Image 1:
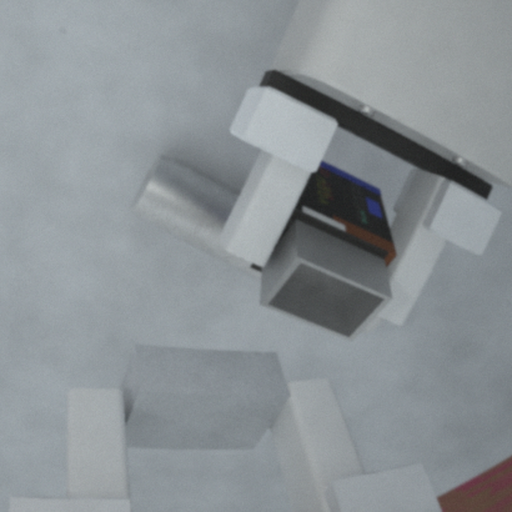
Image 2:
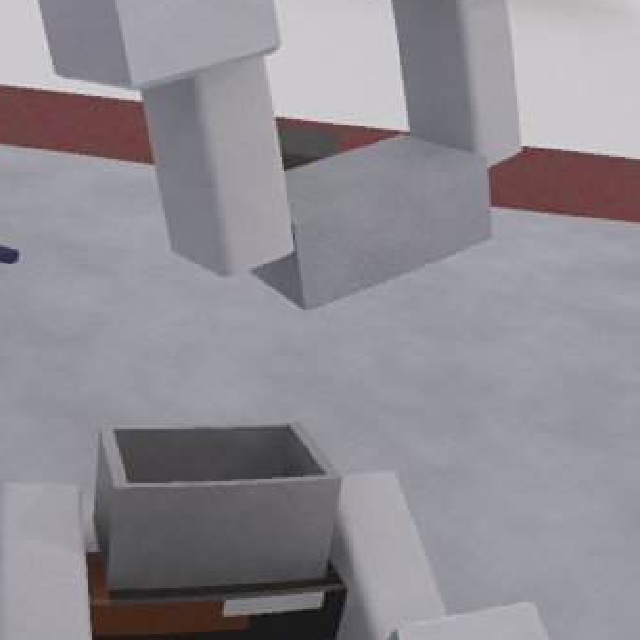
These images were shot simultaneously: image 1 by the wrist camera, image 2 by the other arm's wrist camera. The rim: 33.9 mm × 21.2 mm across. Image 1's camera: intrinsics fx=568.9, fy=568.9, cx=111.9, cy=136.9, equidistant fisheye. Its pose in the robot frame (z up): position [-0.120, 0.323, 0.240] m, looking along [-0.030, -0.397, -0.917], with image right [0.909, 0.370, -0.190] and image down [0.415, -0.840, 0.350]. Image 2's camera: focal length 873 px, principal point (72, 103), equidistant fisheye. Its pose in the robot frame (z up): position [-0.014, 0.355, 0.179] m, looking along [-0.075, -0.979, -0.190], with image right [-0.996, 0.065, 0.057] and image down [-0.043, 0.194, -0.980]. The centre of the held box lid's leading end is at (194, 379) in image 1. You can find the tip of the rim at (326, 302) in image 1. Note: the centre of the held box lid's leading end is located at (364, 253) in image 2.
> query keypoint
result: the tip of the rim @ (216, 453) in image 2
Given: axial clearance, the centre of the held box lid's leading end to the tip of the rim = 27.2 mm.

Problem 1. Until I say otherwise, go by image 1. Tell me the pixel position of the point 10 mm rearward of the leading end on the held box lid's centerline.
(199, 408)
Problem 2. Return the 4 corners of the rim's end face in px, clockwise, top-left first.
(297, 256), (392, 298), (351, 341), (259, 304)
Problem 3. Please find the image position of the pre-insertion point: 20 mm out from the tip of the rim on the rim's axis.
(329, 353)
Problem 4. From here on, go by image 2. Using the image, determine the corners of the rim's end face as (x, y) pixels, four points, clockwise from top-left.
(99, 425), (299, 422), (342, 477), (114, 487)
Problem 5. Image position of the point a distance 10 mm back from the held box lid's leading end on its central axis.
(358, 200)
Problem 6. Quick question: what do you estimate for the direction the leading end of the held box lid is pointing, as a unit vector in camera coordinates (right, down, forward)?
[0.21, 0.96, 0.17]
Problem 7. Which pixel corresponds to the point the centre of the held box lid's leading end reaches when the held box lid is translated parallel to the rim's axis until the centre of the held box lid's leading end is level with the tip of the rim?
(346, 396)
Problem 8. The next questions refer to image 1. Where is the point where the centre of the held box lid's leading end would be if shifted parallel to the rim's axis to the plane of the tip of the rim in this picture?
(206, 309)
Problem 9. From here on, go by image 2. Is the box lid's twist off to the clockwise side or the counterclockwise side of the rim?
counterclockwise
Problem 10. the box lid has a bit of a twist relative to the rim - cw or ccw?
ccw
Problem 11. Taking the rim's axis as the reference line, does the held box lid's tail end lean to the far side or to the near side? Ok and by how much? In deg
11° to the near side
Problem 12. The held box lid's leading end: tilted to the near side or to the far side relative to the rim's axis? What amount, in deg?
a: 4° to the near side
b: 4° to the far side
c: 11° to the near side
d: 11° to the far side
d
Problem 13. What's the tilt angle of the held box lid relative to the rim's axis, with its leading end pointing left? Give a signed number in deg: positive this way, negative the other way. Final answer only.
-12
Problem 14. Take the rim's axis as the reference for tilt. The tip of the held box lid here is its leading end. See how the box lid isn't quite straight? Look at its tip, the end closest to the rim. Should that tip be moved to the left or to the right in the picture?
Left
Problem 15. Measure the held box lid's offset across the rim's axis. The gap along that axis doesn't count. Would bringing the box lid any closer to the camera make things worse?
No
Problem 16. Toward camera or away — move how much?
30 mm toward the camera.
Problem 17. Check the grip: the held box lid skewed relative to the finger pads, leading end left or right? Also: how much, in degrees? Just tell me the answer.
0°
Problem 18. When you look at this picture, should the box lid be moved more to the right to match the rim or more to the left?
left
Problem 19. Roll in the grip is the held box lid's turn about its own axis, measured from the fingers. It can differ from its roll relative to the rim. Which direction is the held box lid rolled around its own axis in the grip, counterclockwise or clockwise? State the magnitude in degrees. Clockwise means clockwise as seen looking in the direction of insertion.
8° clockwise
